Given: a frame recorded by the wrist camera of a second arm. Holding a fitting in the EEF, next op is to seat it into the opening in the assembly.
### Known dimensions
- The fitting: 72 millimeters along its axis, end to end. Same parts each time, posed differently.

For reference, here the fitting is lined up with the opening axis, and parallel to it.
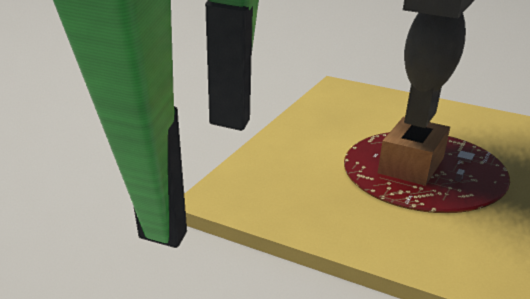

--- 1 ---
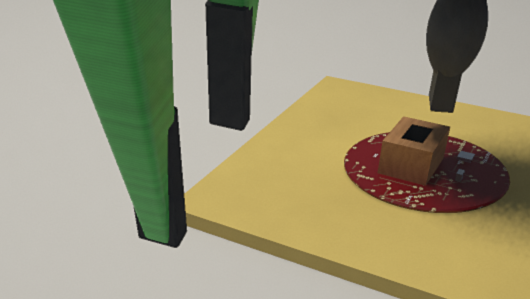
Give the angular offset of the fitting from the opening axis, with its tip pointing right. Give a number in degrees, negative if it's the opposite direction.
0.1

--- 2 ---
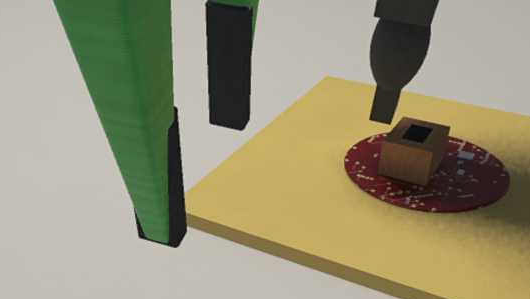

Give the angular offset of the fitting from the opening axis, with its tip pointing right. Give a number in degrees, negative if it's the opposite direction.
-4.1

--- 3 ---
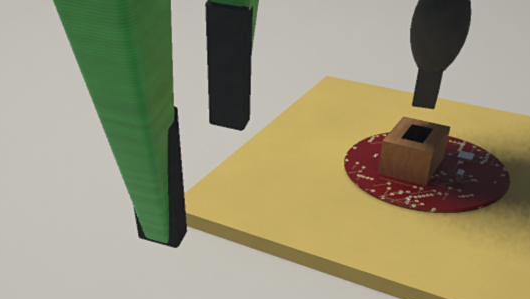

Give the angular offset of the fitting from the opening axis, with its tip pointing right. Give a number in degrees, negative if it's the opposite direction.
0.0

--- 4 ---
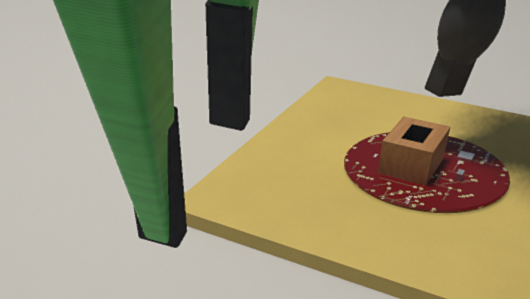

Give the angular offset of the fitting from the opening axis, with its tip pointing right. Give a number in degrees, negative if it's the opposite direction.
-9.6

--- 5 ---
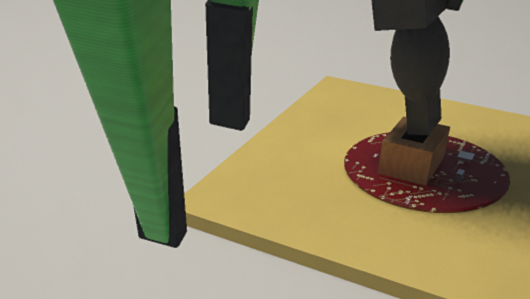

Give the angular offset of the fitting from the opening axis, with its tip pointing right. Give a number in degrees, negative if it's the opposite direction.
13.6
